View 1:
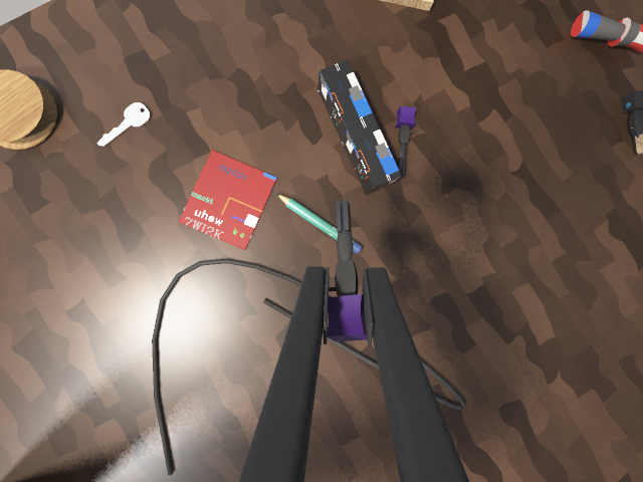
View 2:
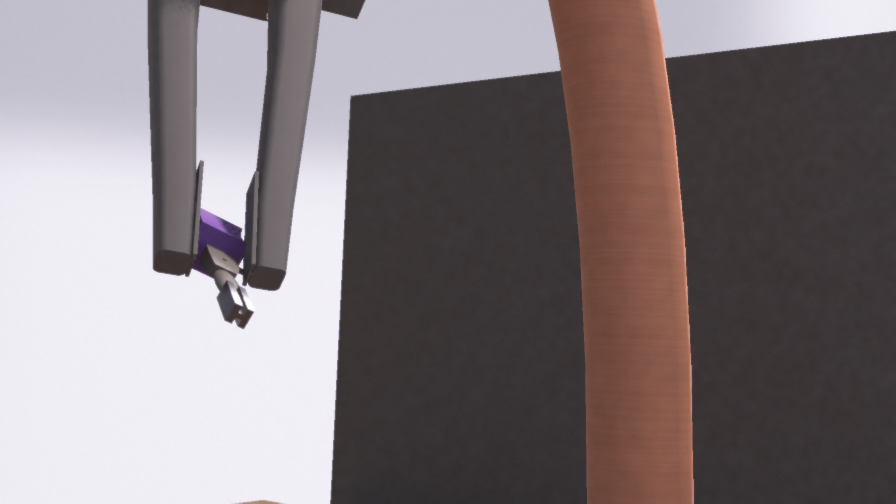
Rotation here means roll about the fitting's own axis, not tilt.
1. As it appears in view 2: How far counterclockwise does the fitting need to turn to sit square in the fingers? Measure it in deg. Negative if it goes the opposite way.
17
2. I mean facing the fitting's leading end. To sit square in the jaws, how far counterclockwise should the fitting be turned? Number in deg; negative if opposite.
17
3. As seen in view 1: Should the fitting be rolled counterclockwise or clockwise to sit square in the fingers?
clockwise
